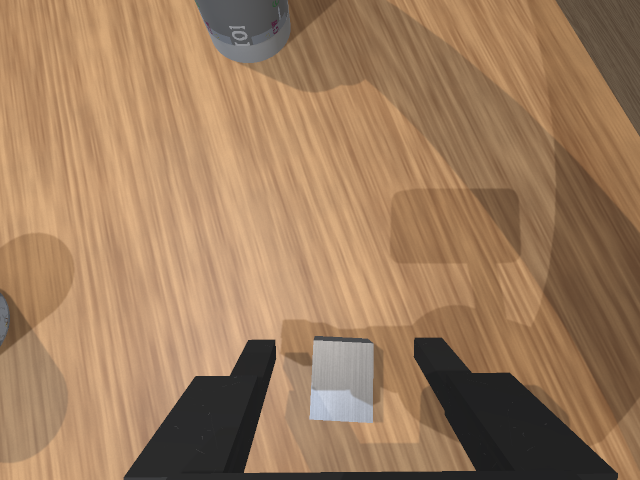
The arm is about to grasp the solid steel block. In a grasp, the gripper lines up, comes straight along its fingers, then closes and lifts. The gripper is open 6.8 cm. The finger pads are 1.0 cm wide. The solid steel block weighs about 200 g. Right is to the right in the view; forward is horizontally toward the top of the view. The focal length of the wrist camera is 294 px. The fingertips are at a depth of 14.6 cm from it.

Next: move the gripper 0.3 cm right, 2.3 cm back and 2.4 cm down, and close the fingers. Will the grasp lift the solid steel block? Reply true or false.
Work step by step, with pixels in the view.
Open fingertips: (286, 384) and (408, 383)
Their height above the table: 0.9 cm
Way in: clear.
The fingers overlap it by 1.5 cm from their tips.
Width at the pads: 3.2 cm
Once gripped, the pads press on it head-on.
Weight: about 200 g
Center of mass: (341, 375)
The pads can hold that.
Answer: true

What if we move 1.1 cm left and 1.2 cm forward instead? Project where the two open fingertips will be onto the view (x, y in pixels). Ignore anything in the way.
(256, 322) and (390, 321)

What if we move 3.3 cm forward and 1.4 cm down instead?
(281, 283) and (402, 282)

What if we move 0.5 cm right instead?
(287, 348) and (424, 346)

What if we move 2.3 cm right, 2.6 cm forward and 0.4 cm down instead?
(321, 295) and (450, 293)
